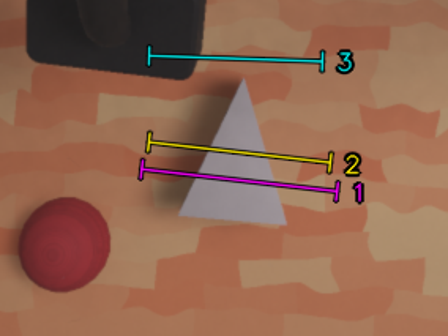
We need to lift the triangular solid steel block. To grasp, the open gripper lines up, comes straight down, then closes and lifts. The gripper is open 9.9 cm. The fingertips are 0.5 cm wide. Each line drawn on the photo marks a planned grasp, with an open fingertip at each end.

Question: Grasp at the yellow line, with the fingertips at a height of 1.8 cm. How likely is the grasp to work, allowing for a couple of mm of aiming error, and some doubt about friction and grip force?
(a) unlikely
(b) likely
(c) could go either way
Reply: b
